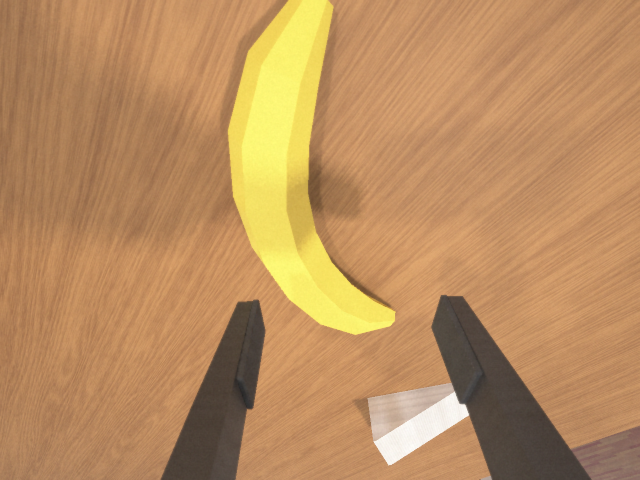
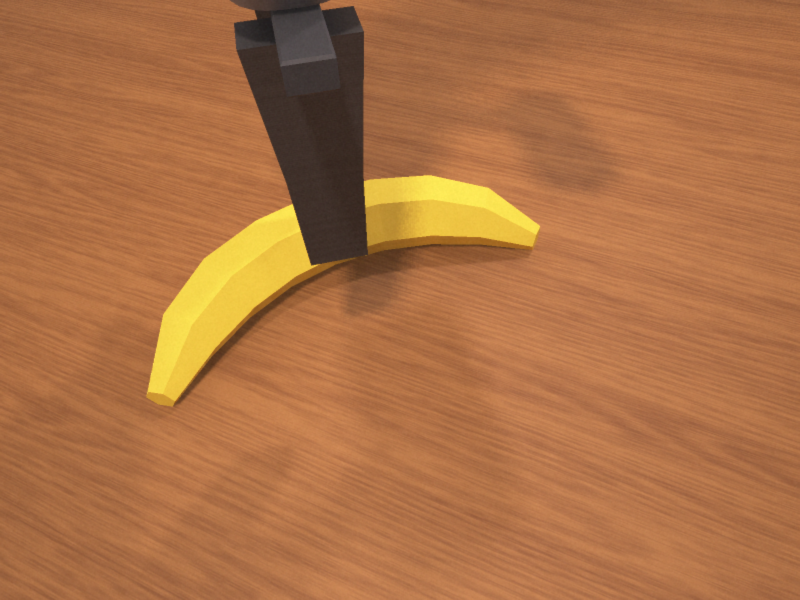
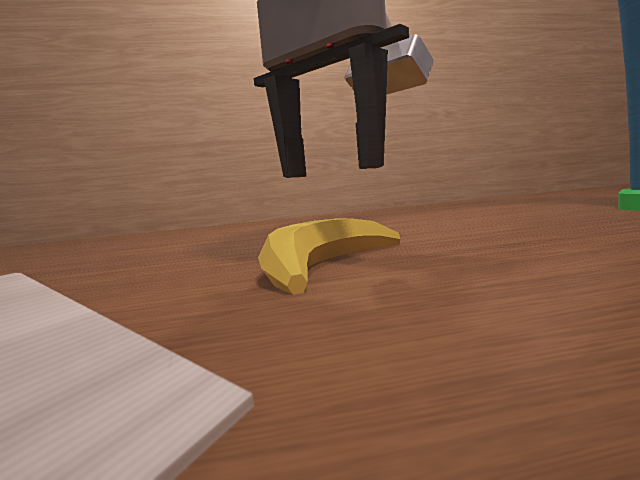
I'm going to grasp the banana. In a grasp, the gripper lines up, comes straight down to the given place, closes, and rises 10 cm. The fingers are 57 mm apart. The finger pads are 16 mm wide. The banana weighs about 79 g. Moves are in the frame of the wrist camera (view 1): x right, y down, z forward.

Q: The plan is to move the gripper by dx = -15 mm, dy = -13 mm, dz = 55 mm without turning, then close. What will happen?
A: It's held firmly, and lifts cleanly.

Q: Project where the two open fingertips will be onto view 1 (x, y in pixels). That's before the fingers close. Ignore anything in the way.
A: [253, 263] and [365, 260]
